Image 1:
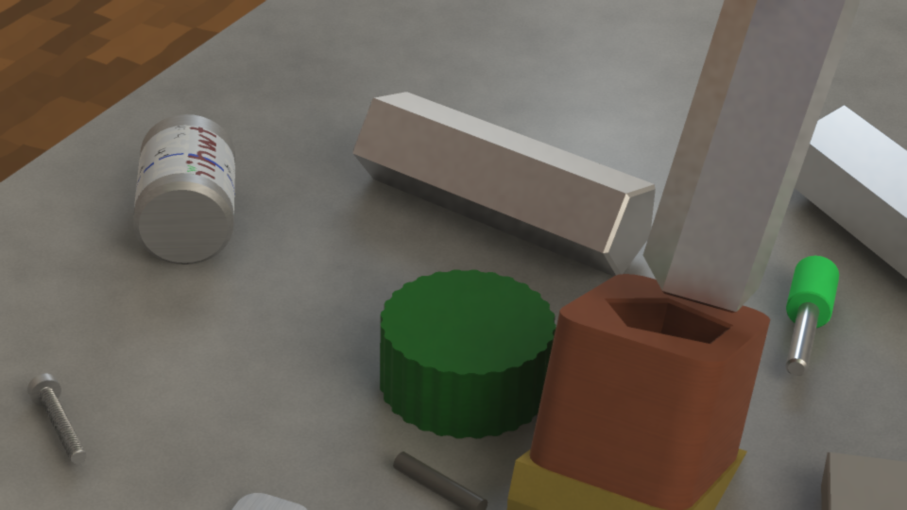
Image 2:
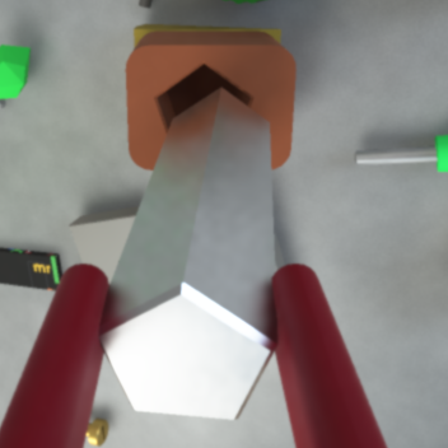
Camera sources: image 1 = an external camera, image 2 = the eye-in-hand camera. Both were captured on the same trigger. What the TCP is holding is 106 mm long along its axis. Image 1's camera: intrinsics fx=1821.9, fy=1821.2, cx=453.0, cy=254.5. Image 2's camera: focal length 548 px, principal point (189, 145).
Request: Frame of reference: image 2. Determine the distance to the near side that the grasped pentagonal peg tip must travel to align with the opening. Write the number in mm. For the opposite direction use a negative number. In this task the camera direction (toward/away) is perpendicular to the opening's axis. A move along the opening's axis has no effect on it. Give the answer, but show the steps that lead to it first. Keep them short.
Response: Image 2: tip at (220, 133), opening at (203, 113)
Image 1: tip at (699, 283), opening at (668, 318)
Let g be the gap along the axis, d the offset away from image 2's camera, and s the offset to the right in image 2
s ≈ 5.1 mm
In image 2 it looks 8.0 mm out along the axis: 0.26 g + 0.96 d - 0.05 s = 8.0
In image 1 it looks 11.5 mm out along the axis: 0.96 g - 0.03 d + 0.29 s = 11.5
Solving: g = 10.6 mm, d = 5.7 mm
Final answer: 5.7
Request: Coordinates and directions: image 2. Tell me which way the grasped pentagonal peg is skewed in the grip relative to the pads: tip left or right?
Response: right
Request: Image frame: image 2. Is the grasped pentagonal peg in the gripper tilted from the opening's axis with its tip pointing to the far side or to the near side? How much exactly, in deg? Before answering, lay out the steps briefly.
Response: Tip at (220, 133)
50 mm back along its center line: (208, 206)
If it were straight, that would be at (230, 187)
The difference has a component of 16.7 px to the far side
At about 3.33 px/mm, that's 16.7 / 3.33 = 5.0 mm
Its rear end leans asin(5.0 / 50) = 6° that way, so its tip points to the near side
Final answer: near side, 6 deg
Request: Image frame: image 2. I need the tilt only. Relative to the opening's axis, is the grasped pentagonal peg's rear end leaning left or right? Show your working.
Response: Tip at (220, 133)
50 mm back along its center line: (208, 206)
If it were straight, that would be at (230, 187)
The difference has a component of 24.1 px left
At about 3.63 px/mm, that's 24.1 / 3.63 = 6.6 mm
Its rear end leans asin(6.6 / 50) = 8° that way, so its tip points right
Final answer: left
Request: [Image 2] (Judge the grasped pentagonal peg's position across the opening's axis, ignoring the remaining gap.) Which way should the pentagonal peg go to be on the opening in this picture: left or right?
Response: left
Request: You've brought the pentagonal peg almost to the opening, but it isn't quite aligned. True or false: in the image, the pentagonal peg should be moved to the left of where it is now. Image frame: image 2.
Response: True
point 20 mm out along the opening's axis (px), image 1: (684, 251)
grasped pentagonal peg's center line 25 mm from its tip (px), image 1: (725, 204)
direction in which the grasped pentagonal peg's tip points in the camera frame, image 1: [-0.24, 0.88, 0.42]
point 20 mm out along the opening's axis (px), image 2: (205, 128)
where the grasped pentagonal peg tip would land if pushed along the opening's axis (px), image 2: (219, 125)
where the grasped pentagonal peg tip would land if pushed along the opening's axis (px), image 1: (691, 318)
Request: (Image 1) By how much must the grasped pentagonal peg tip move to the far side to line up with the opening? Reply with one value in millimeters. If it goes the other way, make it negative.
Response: -4.6
